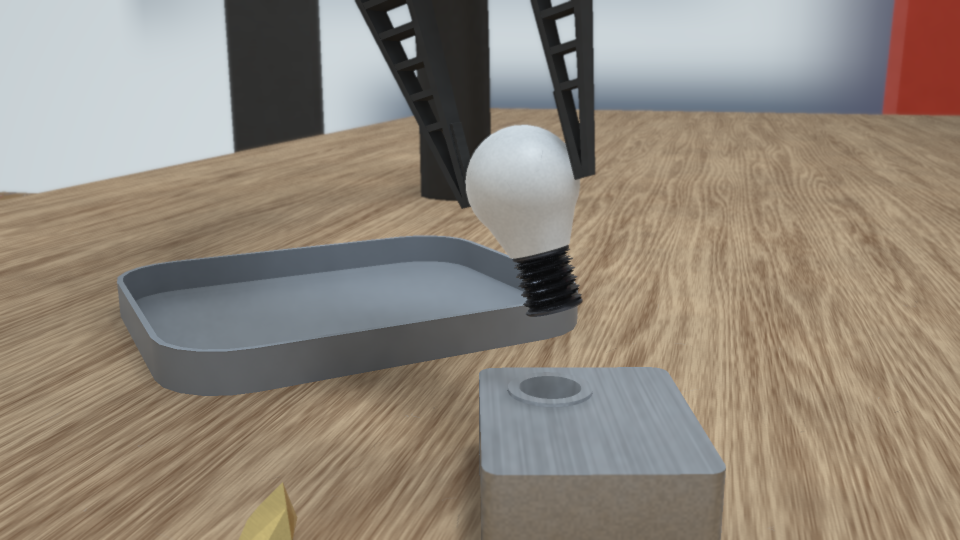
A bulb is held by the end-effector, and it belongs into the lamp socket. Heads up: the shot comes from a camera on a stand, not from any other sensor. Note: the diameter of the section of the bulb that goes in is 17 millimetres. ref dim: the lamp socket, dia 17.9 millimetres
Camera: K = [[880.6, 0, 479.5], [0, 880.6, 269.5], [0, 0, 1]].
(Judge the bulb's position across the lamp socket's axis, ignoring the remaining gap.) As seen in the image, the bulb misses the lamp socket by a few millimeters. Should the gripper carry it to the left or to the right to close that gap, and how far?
To the left, 0.9 mm
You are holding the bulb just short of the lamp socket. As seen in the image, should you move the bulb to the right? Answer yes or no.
No
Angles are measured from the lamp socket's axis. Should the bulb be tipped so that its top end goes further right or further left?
right
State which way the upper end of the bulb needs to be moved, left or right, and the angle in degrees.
Right, 15 degrees
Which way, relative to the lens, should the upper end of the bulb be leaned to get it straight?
Toward the lens
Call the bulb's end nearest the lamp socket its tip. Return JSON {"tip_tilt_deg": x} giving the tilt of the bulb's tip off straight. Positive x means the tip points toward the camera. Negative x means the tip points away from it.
{"tip_tilt_deg": 8}
